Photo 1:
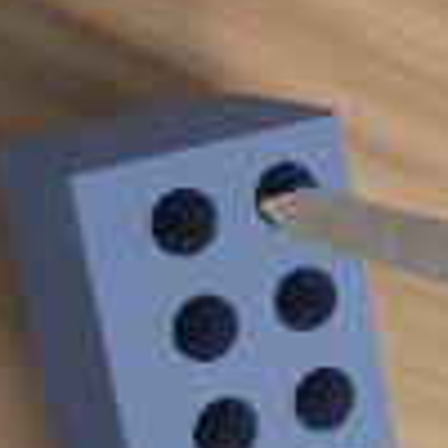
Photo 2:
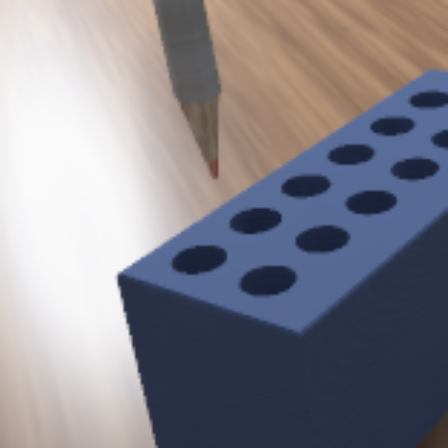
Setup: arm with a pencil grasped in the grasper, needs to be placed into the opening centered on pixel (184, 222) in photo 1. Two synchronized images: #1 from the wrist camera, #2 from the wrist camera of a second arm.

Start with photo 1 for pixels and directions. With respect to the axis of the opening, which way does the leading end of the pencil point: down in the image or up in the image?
down
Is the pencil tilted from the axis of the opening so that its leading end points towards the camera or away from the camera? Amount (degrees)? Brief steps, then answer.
Leading end at [259, 204]
30 mm back along its center line: [361, 230]
If it were straight, that would be at [352, 234]
The difference has a component of 7.2 px away from the camera
At about 7.51 px/mm, that's 7.2 / 7.51 = 1.0 mm
Its tail end leans asin(1.0 / 30) = 2° that way, so its leading end points towards the camera
Final answer: towards, 2°
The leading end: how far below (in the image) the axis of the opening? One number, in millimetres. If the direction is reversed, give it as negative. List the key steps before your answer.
Leading end at [259, 204], opening at [184, 222]
Gap along the axis ≈ 21.2 mm
Pushed straight in, it lands at [206, 186]
Its miss has a component of 40.5 px up in the image
Scale that way ≈ 6.89 px/mm
Offset = 40.5 / 6.89 = 5.9 mm
Final answer: -5.9
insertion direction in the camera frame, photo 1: [-0.49, -0.12, 0.87]
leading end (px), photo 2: [215, 177]
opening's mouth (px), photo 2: [268, 280]
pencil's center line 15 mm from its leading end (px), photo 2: [197, 92]
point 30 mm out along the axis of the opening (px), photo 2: [244, 123]
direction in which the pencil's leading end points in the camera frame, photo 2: [0.09, 0.86, 0.50]
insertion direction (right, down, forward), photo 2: [0.06, 0.85, 0.52]
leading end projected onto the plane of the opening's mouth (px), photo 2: [234, 286]
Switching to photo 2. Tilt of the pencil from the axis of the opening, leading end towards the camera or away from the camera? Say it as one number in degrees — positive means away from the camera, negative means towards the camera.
-1
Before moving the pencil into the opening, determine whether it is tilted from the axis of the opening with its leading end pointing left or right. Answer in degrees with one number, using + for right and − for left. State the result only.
2
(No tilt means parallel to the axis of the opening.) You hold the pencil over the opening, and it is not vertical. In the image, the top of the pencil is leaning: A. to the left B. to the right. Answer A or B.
A
